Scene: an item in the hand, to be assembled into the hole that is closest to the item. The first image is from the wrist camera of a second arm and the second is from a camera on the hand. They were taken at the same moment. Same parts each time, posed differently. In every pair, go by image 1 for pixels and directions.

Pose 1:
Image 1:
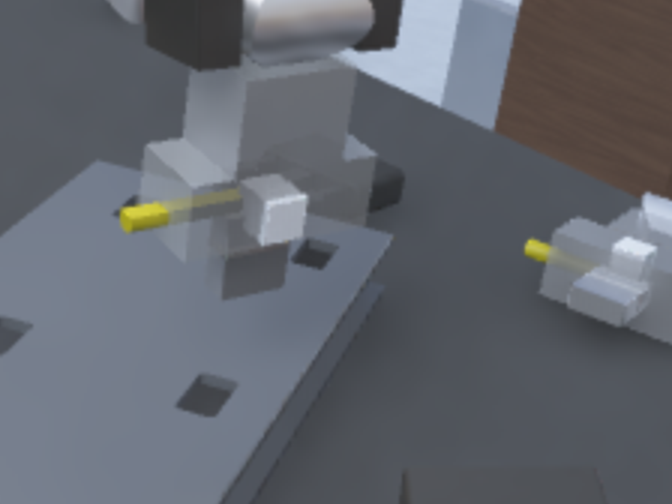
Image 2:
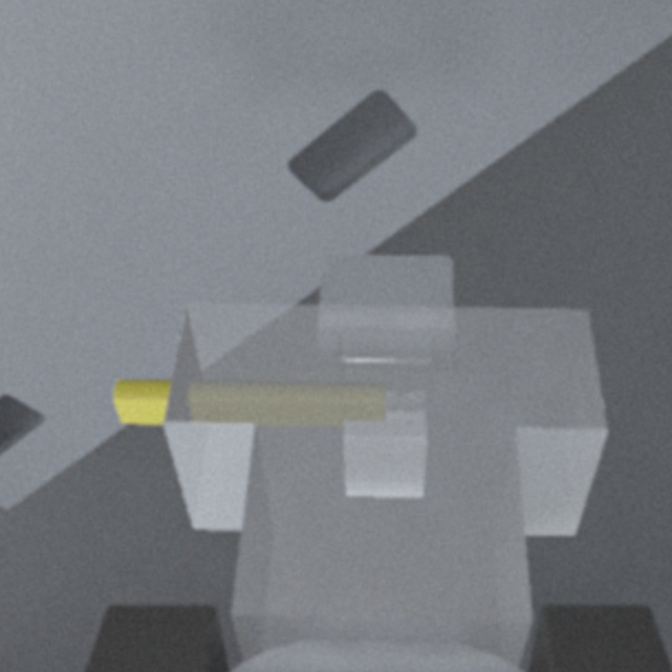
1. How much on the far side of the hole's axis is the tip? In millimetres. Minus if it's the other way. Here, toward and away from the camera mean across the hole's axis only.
0.6

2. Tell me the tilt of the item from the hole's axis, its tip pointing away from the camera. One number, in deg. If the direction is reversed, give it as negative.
5
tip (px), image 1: (243, 286)

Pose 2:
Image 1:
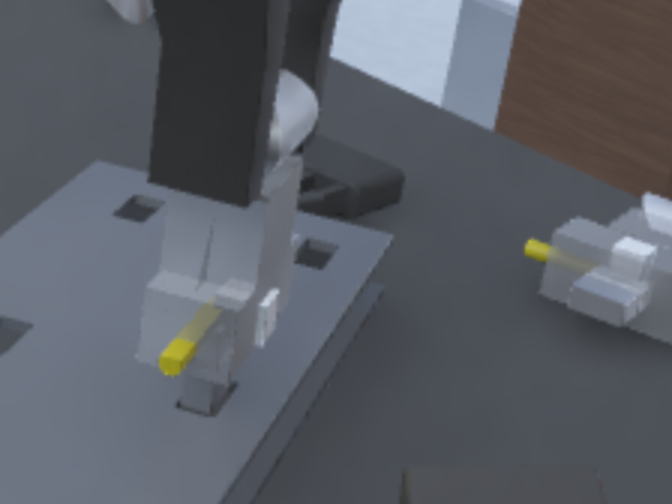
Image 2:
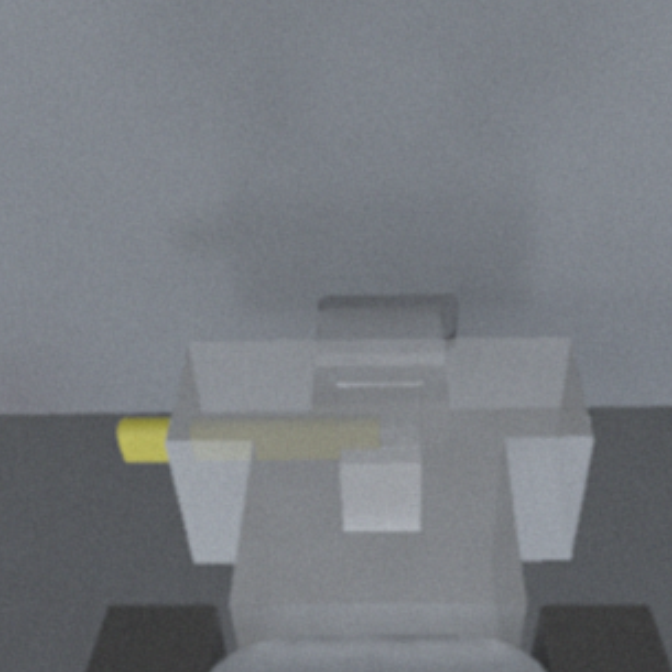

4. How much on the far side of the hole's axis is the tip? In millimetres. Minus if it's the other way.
-0.8

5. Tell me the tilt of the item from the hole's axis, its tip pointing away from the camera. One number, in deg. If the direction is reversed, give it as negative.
0
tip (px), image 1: (206, 394)

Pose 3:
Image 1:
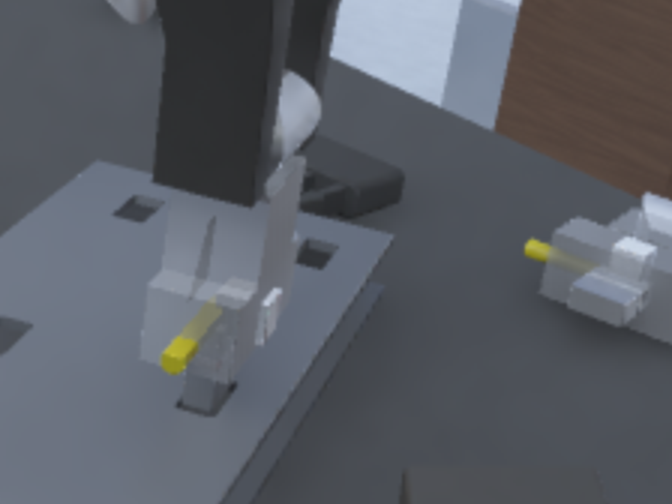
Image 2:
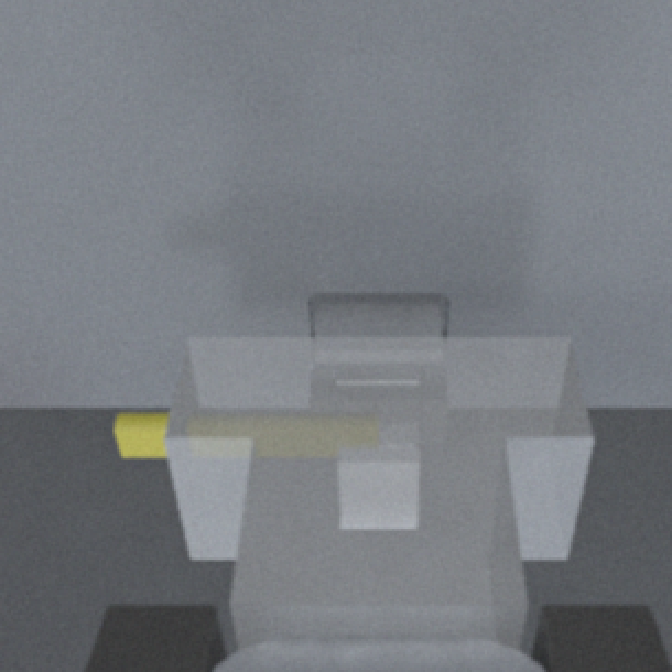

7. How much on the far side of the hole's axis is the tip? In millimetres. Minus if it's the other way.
0.0

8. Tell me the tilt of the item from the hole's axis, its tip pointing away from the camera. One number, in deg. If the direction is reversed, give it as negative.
0
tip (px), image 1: (207, 393)

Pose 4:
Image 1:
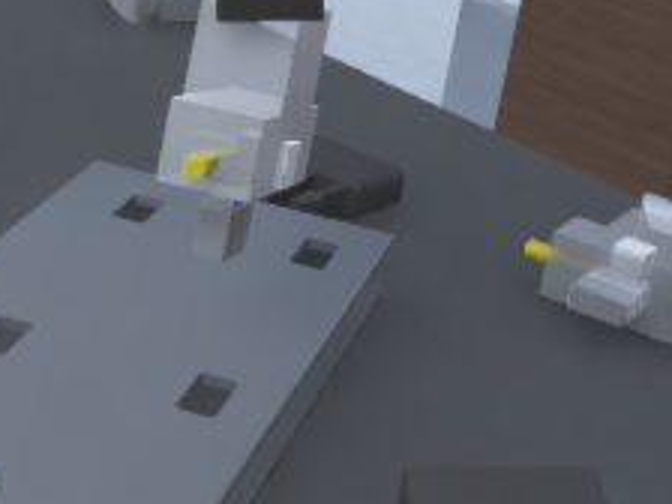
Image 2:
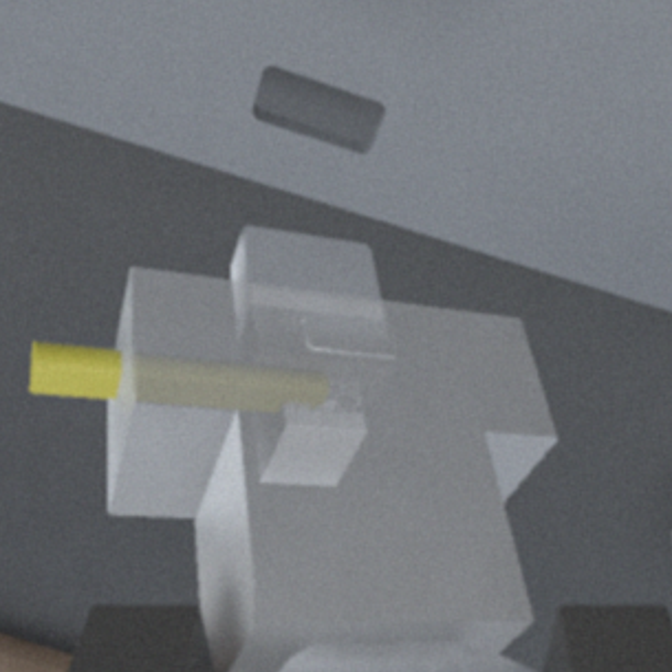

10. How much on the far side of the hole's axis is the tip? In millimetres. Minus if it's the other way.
0.7

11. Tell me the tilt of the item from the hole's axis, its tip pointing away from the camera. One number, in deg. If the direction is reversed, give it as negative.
-12
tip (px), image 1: (218, 252)

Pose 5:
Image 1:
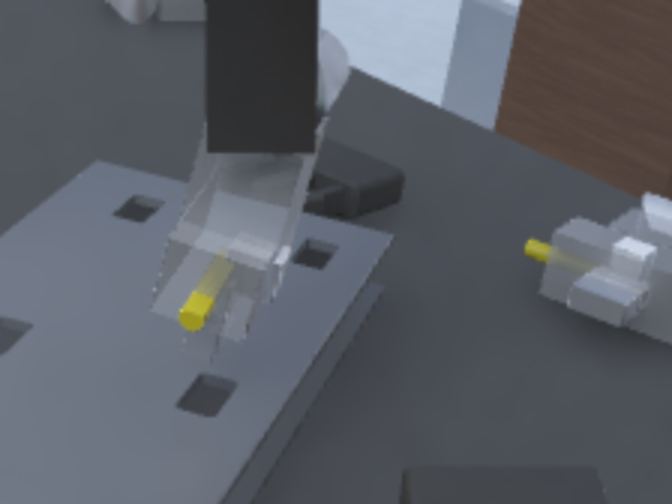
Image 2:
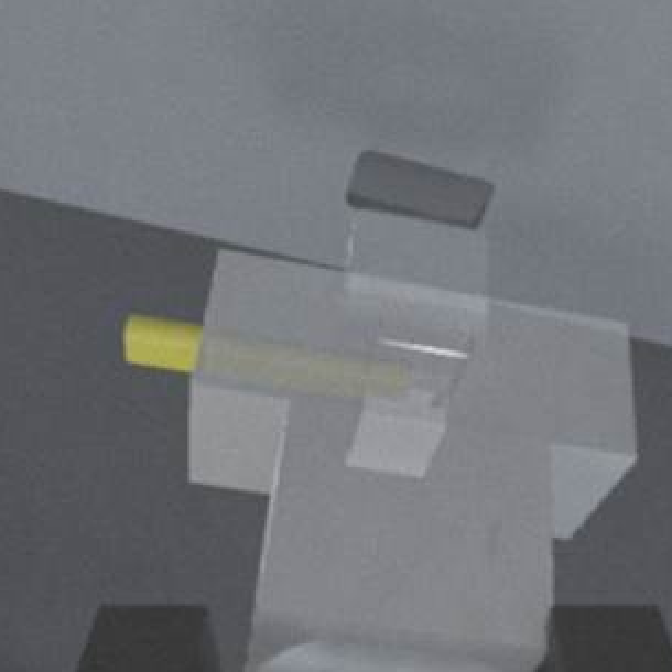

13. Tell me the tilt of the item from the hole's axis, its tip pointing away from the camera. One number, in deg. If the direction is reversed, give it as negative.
2
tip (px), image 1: (203, 345)
